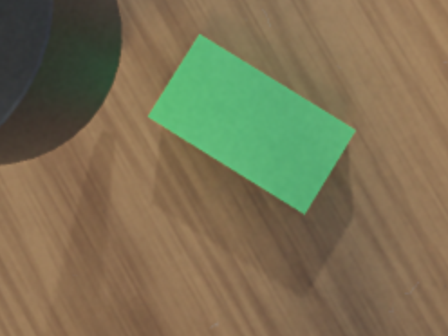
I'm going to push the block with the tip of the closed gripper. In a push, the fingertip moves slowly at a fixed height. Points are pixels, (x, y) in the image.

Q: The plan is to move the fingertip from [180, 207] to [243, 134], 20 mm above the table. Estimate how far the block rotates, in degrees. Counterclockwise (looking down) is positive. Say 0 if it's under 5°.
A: 0
